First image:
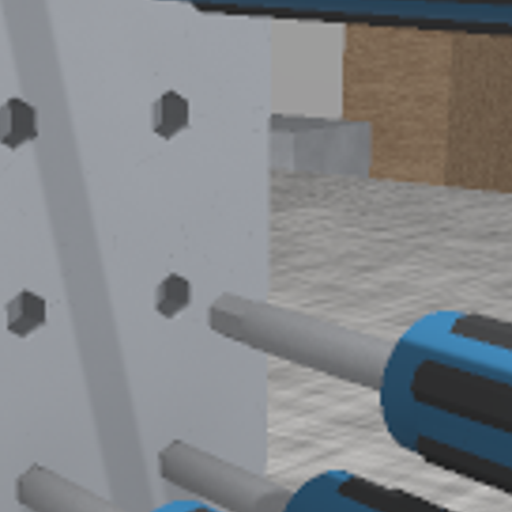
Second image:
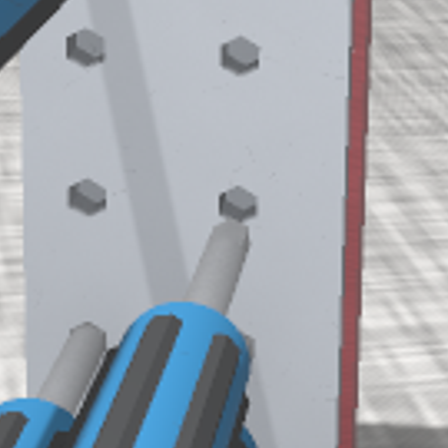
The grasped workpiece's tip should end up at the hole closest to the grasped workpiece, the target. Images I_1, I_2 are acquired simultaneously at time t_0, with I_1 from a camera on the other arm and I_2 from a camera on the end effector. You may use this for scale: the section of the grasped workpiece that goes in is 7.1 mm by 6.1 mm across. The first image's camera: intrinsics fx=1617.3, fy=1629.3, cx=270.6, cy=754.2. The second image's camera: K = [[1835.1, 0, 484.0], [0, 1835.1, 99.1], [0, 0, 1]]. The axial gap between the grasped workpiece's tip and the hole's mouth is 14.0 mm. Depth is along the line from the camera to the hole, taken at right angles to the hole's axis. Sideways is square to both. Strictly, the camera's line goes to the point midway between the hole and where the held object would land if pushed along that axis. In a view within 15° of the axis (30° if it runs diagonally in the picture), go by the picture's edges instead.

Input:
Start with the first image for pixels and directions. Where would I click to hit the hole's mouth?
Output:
(173, 296)

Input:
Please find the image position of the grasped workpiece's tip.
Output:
(224, 314)

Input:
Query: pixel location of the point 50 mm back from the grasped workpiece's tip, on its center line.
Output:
(425, 380)

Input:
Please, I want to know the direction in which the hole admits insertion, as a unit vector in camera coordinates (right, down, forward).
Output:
[-0.57, -0.38, 0.73]

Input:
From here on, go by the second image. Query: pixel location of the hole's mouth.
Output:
(237, 205)

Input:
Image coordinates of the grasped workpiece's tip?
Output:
(232, 235)

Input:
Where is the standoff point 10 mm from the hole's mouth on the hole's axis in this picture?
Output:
(230, 225)

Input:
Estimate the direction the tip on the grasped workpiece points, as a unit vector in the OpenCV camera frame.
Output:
[0.00, -0.28, 0.96]

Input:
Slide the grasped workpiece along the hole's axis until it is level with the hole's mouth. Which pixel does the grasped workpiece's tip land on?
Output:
(242, 208)

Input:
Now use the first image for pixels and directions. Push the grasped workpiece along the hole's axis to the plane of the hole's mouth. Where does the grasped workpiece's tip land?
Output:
(177, 298)
